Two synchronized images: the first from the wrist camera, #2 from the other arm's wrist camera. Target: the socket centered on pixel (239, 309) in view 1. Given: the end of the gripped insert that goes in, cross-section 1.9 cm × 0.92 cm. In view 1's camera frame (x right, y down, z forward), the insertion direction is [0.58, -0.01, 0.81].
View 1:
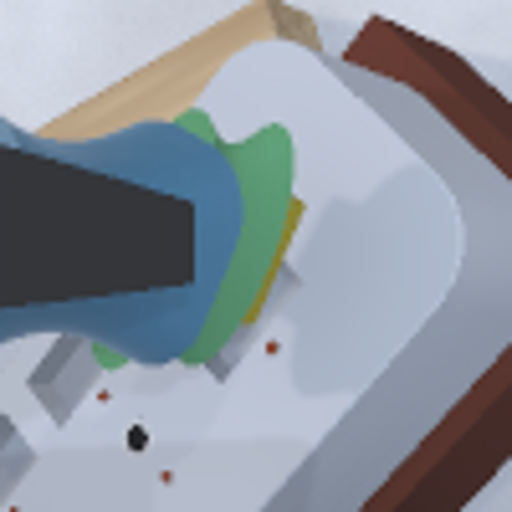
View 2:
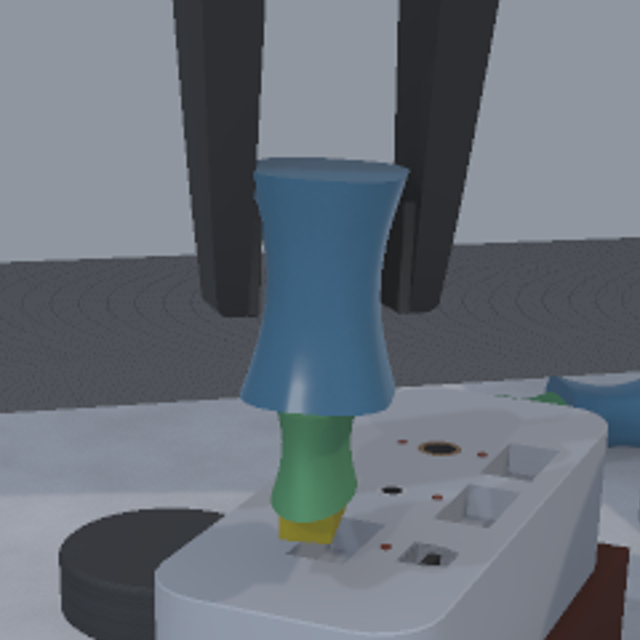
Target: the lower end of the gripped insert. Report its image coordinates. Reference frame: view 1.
(258, 250)
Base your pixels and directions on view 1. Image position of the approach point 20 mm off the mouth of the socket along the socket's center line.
(158, 302)
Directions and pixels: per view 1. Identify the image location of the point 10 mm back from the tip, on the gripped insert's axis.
(215, 247)
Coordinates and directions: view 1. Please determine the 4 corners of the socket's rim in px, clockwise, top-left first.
(258, 232), (303, 282), (220, 385), (179, 335)
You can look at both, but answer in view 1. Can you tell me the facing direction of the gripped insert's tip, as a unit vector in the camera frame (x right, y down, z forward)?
[0.61, -0.05, 0.79]
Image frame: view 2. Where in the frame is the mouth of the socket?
(337, 539)
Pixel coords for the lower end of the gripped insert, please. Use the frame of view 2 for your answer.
(313, 525)
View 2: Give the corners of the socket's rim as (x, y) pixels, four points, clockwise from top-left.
(285, 553), (331, 515), (386, 524), (342, 564)
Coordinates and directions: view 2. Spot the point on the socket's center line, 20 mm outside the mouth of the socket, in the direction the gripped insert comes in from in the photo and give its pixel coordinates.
(339, 434)
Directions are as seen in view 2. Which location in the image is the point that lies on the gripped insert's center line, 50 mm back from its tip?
(326, 236)
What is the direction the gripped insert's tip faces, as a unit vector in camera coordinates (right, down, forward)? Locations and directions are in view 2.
[-0.05, 0.94, 0.35]
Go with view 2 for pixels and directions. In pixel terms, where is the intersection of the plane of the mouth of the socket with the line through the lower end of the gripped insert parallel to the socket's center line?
(312, 560)
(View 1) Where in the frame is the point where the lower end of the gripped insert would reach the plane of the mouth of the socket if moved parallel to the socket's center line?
(283, 254)
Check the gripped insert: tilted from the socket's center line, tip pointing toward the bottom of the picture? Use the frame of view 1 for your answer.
no
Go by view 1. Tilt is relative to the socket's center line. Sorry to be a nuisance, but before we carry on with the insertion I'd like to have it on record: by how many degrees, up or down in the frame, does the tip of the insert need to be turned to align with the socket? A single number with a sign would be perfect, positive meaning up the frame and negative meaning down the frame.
-3°
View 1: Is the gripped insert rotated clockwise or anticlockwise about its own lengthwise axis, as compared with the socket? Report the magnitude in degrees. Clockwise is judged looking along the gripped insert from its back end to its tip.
anticlockwise, 15 degrees
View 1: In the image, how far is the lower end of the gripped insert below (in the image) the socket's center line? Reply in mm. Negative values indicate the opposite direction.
-8.8
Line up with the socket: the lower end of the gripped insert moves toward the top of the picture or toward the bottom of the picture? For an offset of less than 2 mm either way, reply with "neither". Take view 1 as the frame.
down
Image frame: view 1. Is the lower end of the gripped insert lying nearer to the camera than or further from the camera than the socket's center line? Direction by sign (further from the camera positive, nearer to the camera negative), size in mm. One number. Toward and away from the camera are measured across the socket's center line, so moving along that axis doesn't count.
-6.5
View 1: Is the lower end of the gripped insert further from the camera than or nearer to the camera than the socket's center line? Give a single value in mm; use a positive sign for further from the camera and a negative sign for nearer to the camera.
-6.5
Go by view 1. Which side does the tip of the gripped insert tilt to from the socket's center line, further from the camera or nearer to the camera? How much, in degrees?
nearer, 2 degrees
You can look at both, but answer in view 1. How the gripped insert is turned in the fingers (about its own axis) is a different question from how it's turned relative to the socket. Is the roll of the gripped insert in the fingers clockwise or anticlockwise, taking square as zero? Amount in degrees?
clockwise, 28 degrees
